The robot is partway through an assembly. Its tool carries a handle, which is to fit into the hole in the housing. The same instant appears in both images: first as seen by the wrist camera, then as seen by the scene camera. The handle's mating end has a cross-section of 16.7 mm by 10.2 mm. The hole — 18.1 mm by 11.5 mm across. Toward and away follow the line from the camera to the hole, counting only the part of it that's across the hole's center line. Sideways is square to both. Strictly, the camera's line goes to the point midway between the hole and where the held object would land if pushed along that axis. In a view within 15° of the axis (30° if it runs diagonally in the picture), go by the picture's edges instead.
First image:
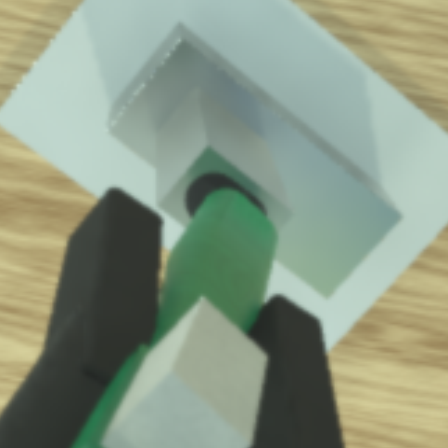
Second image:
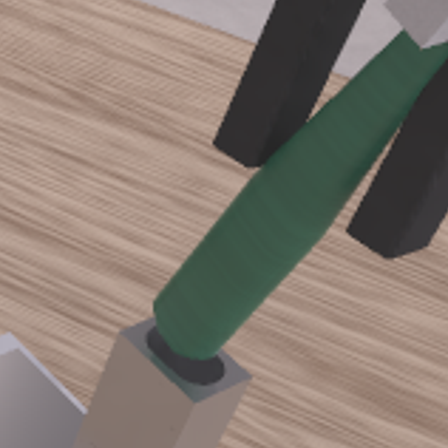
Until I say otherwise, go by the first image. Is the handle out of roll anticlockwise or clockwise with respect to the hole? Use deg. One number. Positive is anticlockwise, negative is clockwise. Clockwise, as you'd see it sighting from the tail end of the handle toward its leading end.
-2

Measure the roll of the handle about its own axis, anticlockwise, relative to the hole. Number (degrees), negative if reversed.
-2

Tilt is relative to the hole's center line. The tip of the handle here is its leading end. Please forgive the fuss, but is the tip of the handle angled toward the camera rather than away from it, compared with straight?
No

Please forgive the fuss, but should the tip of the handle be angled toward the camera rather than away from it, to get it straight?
Yes

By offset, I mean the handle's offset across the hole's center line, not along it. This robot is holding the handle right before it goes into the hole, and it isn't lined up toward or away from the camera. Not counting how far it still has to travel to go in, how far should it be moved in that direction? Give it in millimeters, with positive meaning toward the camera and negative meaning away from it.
+2.3 mm

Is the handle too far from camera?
Yes

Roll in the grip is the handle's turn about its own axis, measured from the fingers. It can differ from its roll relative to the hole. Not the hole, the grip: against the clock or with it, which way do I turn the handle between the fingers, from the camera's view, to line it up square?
against

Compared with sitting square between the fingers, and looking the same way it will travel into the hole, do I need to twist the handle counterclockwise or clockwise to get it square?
counterclockwise

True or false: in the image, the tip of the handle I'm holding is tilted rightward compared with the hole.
True

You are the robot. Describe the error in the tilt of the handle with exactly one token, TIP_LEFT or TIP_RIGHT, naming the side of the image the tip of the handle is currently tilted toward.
TIP_RIGHT
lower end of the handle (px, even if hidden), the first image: (240, 222)
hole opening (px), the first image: (226, 209)
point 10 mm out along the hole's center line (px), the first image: (230, 228)
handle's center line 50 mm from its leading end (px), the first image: (209, 294)
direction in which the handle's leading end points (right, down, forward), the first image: [0.13, -0.16, 0.98]
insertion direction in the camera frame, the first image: [-0.05, -0.31, 0.95]
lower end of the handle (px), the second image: (176, 336)
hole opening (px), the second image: (185, 353)
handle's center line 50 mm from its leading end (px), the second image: (312, 177)
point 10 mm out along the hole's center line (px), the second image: (201, 318)
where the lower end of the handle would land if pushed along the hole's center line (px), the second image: (172, 344)
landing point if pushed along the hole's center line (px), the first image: (239, 218)
